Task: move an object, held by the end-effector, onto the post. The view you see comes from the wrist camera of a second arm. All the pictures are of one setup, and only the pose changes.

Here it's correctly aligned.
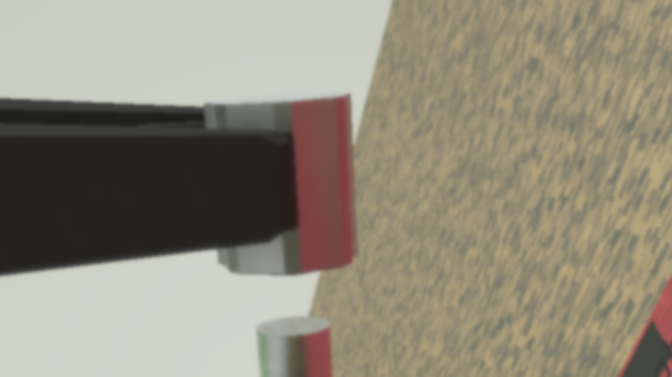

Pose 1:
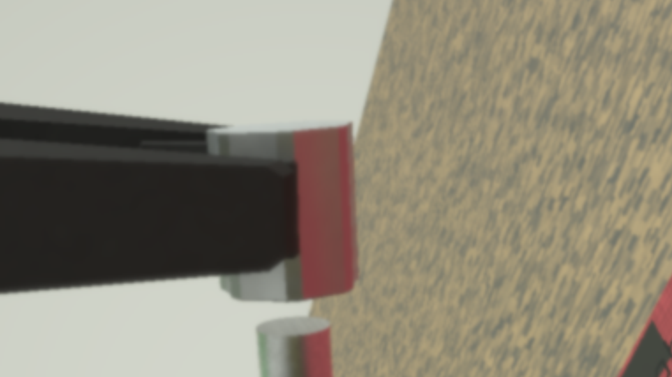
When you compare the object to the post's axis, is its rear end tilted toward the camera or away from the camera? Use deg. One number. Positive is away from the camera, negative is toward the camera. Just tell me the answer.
0.5
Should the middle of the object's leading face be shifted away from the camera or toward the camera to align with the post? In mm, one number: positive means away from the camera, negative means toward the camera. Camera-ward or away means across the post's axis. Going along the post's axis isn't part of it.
0.1
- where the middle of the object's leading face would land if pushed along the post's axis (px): [293, 326]
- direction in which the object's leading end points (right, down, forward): [0.06, 0.94, 0.35]

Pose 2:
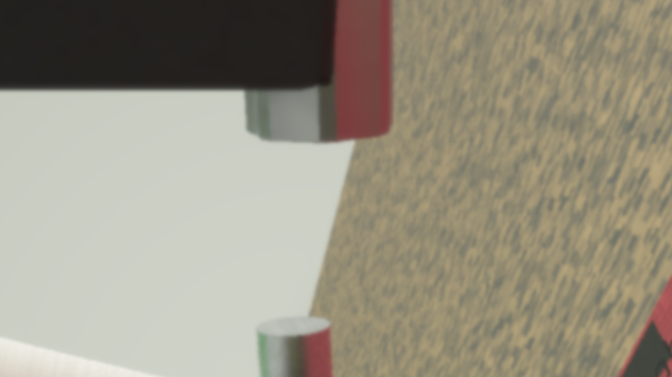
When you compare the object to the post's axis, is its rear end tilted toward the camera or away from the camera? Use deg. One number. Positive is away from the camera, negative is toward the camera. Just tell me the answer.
-4.5
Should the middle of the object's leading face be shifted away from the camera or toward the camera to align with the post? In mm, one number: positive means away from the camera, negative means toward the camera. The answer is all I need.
0.7
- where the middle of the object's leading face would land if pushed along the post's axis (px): [331, 325]
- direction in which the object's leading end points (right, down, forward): [0.03, 0.90, 0.43]

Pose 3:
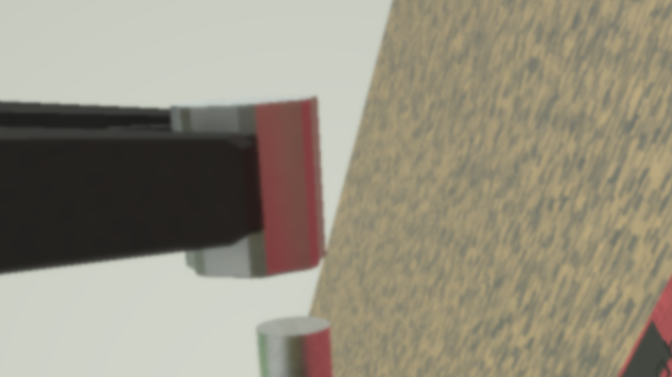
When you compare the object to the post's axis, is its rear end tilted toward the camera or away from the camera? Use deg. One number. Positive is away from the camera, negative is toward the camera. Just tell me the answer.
0.0
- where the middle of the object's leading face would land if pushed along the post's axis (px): [261, 327]
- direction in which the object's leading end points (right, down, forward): [0.06, 0.93, 0.36]

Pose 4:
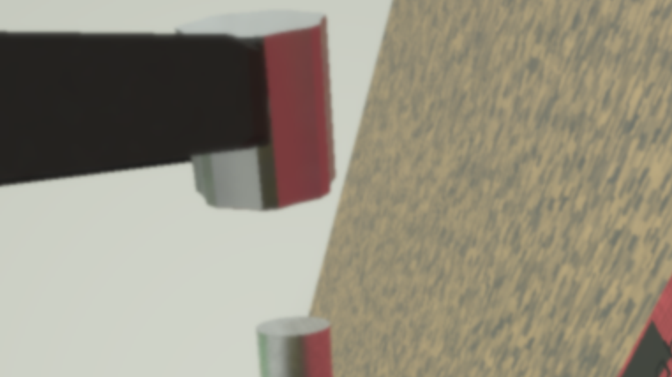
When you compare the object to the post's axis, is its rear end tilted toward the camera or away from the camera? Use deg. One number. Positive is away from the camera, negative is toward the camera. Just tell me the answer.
-10.1
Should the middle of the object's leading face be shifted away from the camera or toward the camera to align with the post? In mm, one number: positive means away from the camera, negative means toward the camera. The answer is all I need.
-2.4
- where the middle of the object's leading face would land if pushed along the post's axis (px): [276, 321]
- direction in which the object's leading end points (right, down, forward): [0.07, 0.85, 0.52]

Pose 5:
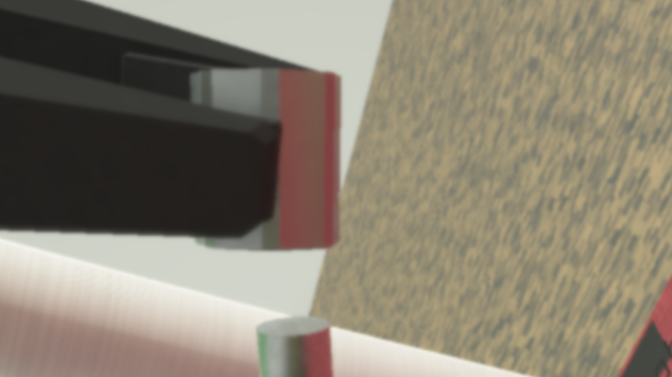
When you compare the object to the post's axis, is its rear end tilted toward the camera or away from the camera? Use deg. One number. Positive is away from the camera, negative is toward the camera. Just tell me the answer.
5.1
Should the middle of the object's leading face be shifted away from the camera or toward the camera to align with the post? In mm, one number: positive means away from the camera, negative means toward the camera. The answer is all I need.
3.0
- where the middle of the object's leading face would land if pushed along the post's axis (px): [274, 333]
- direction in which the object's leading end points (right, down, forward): [-0.01, 0.96, 0.27]

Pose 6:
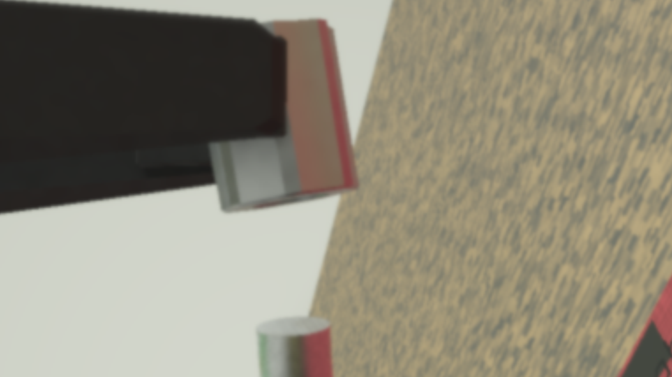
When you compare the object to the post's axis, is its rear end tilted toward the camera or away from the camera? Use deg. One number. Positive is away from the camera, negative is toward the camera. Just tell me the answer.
11.1
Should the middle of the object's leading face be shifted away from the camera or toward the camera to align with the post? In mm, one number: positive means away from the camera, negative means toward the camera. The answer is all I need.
-2.2
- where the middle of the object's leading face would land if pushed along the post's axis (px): [298, 320]
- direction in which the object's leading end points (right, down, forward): [0.17, 0.97, 0.17]
